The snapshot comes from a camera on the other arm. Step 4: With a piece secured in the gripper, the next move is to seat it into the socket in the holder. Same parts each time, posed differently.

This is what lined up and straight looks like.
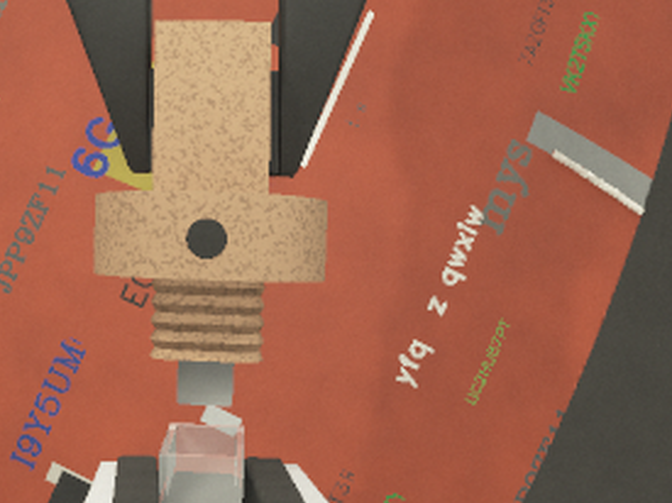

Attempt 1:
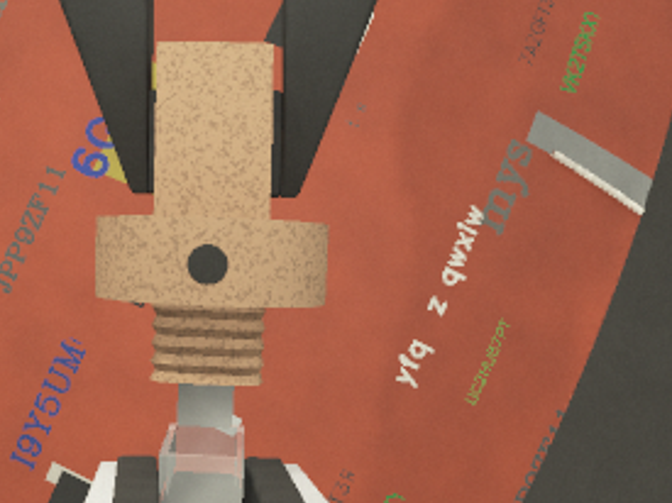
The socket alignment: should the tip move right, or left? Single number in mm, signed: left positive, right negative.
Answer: 0.2

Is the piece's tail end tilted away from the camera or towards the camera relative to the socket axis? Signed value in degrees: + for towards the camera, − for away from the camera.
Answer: 0

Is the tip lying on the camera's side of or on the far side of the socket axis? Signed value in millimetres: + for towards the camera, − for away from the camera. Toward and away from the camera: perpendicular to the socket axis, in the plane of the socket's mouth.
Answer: 0.1

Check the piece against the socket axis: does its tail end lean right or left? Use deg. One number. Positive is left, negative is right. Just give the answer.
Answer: 0

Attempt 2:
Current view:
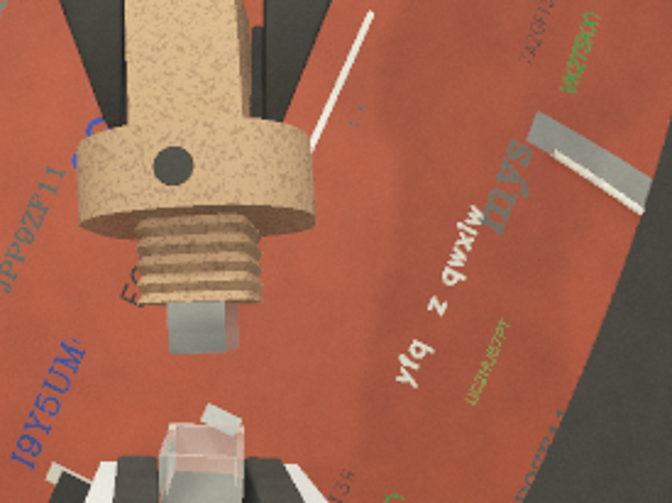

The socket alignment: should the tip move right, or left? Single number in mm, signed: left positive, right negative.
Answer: -0.3

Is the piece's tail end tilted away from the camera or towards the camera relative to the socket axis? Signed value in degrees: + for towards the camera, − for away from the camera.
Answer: -6

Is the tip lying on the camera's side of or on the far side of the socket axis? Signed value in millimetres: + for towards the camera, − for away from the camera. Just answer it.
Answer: 4.4

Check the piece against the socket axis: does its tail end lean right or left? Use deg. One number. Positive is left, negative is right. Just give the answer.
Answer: 4

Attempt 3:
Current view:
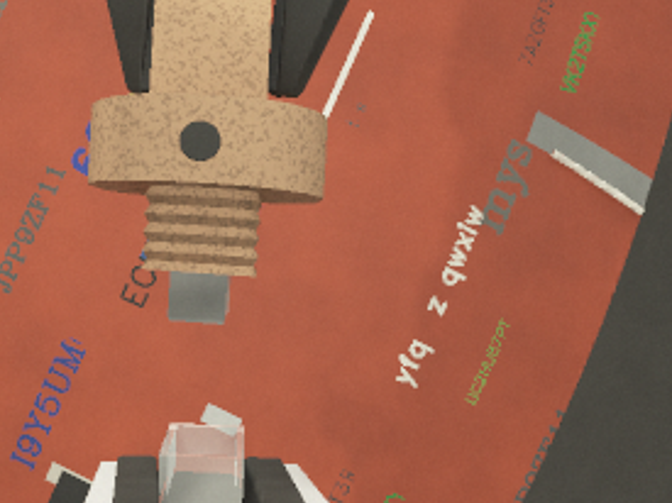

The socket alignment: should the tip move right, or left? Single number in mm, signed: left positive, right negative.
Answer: -1.8

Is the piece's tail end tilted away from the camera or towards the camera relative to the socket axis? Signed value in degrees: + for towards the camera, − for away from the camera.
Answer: 0

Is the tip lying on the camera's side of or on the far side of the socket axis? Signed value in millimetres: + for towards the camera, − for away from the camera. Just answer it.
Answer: 1.7

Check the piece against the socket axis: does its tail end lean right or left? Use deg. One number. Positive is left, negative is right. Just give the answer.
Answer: -2

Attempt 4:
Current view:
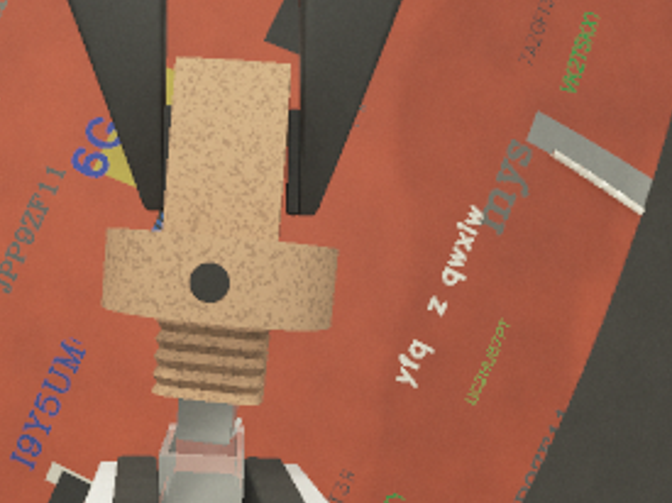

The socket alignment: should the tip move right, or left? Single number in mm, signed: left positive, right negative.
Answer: 0.5

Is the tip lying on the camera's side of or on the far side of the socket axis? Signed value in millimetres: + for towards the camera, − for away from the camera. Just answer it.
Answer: 0.0

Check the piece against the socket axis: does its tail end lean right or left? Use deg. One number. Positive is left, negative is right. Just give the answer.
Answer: -3
